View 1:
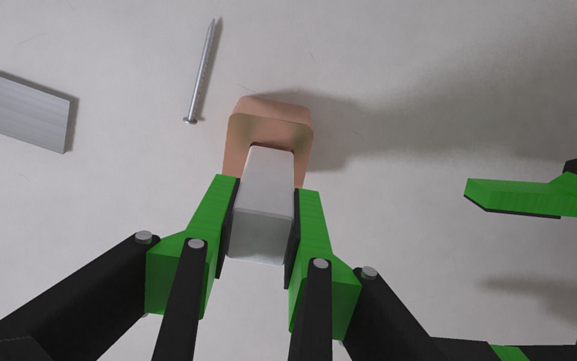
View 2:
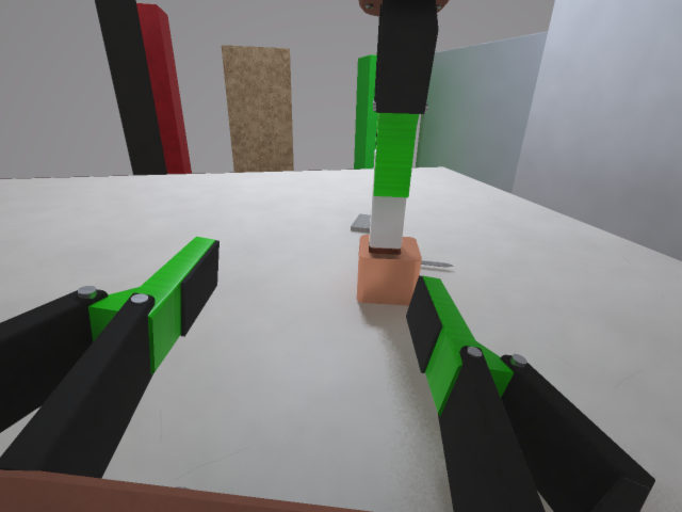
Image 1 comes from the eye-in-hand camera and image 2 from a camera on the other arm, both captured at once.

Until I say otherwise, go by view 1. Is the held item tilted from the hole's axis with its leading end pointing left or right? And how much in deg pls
0 deg
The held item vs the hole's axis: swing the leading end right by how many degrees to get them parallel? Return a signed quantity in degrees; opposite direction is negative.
0
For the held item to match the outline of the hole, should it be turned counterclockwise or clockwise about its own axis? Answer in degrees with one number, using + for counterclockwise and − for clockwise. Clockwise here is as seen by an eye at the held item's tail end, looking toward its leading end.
0
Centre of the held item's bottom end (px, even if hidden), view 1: [268, 168]
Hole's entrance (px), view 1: [269, 165]
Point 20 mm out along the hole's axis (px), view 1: [267, 180]
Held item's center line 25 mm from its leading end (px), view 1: [266, 188]
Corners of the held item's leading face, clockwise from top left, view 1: [252, 146], [292, 153], [284, 188], [246, 182]
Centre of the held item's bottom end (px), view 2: [384, 242]
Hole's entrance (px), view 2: [384, 247]
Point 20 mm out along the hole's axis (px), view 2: [386, 222]
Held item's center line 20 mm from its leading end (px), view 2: [386, 217]
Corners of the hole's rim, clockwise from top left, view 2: [368, 240], [399, 242], [401, 254], [368, 253]
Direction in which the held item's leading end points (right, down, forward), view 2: [-0.03, 0.91, 0.42]
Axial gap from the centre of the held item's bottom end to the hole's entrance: 4.0 mm
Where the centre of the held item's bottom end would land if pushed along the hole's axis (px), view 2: [384, 247]
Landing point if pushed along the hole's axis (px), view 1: [269, 165]
